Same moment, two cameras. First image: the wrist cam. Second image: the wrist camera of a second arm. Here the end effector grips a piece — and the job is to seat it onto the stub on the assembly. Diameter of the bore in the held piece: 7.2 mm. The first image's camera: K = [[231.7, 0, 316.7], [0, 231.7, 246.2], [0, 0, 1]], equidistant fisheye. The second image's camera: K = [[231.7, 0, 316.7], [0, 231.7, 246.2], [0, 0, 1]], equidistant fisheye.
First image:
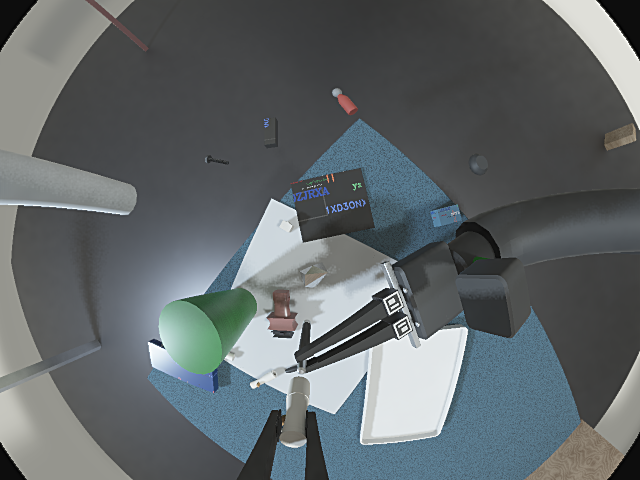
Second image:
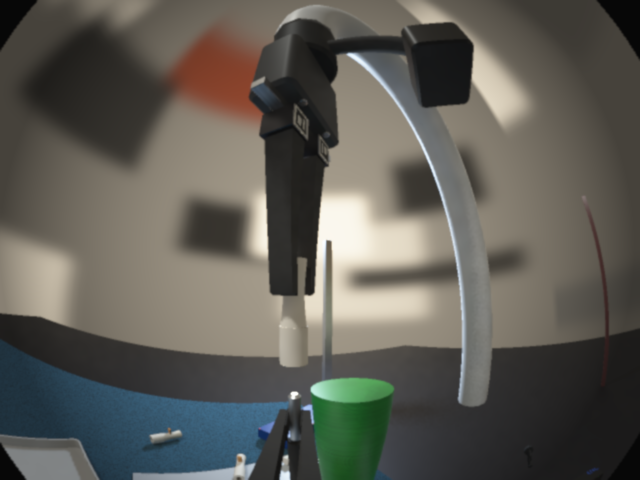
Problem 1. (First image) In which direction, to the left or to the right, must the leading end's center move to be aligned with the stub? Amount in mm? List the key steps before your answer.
Leading end at [299, 384], stub at [301, 372]
Gap along the axis ≈ 17.6 mm
Pushed straight on, it lands at [301, 372]
Its miss has a component of 0.0 px to the right
Scale that way ≈ 1.34 px/mm
Offset = 0.0 / 1.34 = 0.0 mm
Answer: 0.0 mm
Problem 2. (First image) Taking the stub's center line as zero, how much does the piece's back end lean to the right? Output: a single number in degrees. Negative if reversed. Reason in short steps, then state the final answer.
Leading end at [299, 384]
50 mm back along its center line: [293, 434]
If it were straight, that would be at [293, 434]
The difference has a component of 0.0 px to the left
At about 2.02 px/mm, that's 0.0 / 2.02 = 0.0 mm
Its back end leans asin(0.0 / 50) = 0° that way
Answer: 0
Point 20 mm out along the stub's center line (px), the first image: [299, 386]
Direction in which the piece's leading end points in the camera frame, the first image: [0.00, 0.01, 1.00]
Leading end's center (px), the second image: [293, 363]
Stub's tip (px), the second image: [294, 393]
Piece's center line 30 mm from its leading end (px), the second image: [293, 305]
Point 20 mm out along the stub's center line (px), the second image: [293, 358]
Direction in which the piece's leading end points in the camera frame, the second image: [0.00, 0.98, -0.19]
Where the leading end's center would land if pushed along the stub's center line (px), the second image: [294, 393]
